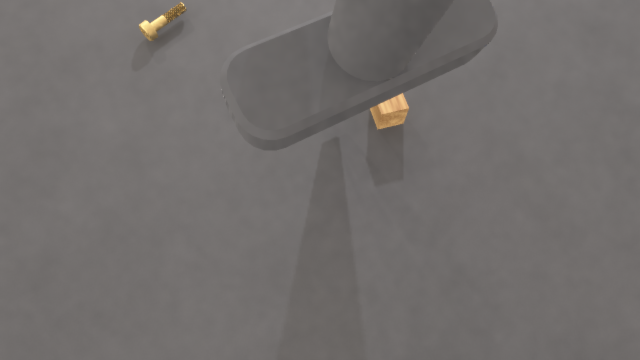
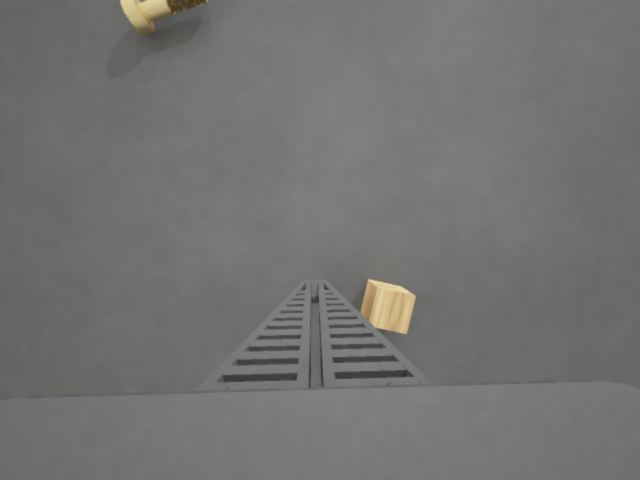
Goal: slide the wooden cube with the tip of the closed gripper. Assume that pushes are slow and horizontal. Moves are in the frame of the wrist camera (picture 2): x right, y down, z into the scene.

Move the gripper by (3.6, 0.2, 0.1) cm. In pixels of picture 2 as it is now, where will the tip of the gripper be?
(377, 286)

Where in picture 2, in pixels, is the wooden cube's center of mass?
(386, 304)

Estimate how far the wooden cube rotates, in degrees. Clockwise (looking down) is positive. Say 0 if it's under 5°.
28
